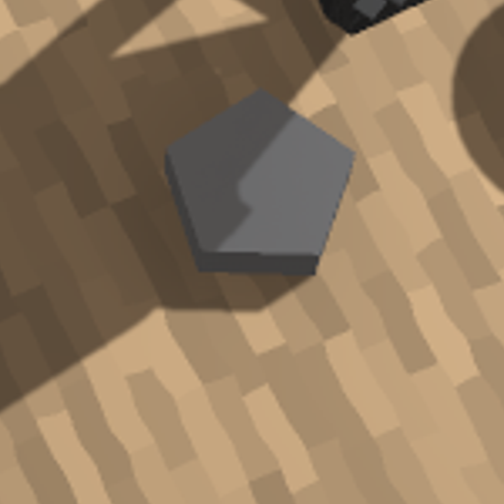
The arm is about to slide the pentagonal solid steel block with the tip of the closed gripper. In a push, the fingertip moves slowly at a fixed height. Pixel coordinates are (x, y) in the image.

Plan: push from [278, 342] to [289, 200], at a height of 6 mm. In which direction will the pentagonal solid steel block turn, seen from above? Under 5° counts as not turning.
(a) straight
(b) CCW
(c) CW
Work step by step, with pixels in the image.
In the image, it goes mostly up.
The center of mass is at [258, 189].
The push's line passes right of the center of mass.
Pushing up, right of the center of mass, turns it counterclockwise.
Answer: b
